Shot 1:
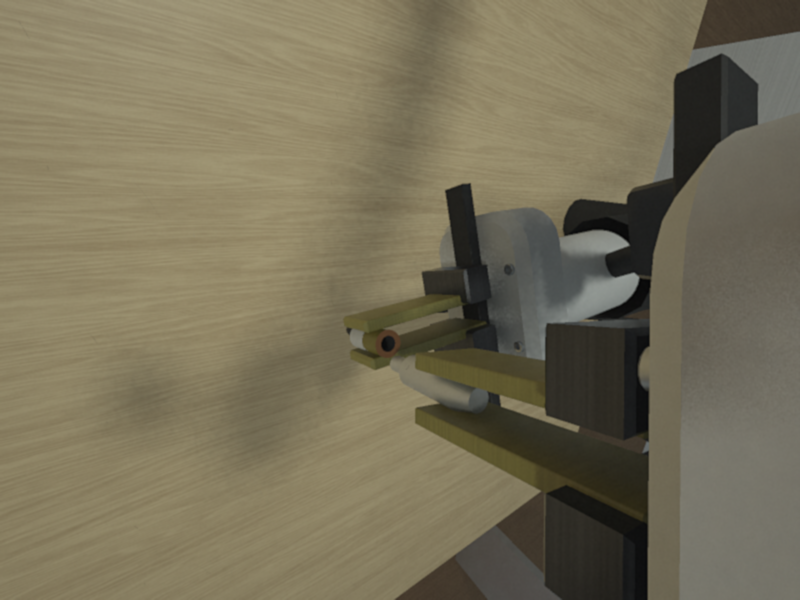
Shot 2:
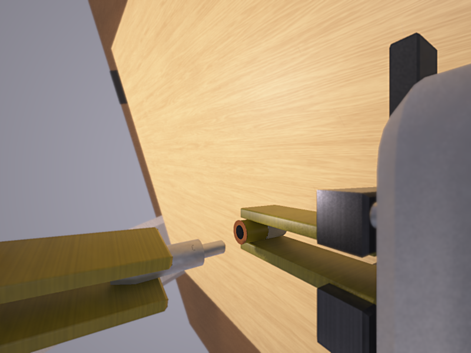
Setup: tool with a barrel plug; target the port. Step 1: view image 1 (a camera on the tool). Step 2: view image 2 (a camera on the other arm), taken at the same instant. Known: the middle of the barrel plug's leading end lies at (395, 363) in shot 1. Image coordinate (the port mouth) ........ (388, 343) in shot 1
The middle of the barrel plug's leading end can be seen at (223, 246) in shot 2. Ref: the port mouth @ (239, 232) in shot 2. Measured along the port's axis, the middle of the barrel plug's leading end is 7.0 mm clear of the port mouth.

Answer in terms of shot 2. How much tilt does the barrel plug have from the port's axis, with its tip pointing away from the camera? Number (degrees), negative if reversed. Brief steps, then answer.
Tip at (223, 246)
20 mm back along its center line: (176, 257)
If it were straight, that would be at (176, 255)
The difference has a component of 0.4 px farther from the camera
At about 0.78 px/mm, that's 0.4 / 0.78 = 0.5 mm
Its tail end leans asin(0.5 / 20) = 1° that way, so its tip points closer to the camera
Final answer: -1
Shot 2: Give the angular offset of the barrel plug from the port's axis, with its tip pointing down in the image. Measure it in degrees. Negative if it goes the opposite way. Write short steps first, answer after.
Tip at (223, 246)
20 mm back along its center line: (176, 257)
If it were straight, that would be at (176, 255)
The difference has a component of 1.8 px down in the image
At about 2.82 px/mm, that's 1.8 / 2.82 = 0.6 mm
Its tail end leans asin(0.6 / 20) = 2° that way, so its tip points up in the image
Final answer: -2
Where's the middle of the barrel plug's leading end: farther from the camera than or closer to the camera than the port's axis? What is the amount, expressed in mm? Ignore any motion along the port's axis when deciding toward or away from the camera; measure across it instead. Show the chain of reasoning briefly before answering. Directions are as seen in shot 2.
Shot 2: tip at (223, 246), port at (239, 232)
Shot 1: tip at (395, 363), port at (388, 343)
Let g be the gap along the axis, d the offset away from shot 2's camera, and s the offset downward in shot 2
s ≈ 4.5 mm
In shot 2 it looks 7.7 mm out along the axis: 0.84 g + 0.54 d - 0.02 s = 7.7
In shot 1 it looks 4.4 mm out along the axis: 0.51 g - 0.57 d + 0.65 s = 4.4
Solving: g = 6.9 mm, d = 3.6 mm
Final answer: farther, 3.6 mm
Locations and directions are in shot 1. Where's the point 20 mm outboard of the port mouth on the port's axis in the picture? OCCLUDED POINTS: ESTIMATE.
(418, 352)
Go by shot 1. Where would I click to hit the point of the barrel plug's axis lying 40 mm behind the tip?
(474, 398)
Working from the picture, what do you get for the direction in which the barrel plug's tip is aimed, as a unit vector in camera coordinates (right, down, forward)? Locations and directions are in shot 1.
[-0.51, -0.08, 0.86]
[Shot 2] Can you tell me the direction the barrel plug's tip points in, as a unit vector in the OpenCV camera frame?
[0.85, -0.04, 0.53]
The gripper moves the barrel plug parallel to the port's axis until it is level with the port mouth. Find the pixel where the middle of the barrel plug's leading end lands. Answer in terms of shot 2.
(237, 243)
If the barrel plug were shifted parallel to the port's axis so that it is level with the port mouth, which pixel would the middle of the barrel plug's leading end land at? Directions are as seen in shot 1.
(386, 359)
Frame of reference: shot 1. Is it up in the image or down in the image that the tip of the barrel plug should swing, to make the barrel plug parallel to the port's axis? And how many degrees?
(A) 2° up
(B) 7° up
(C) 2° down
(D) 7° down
C
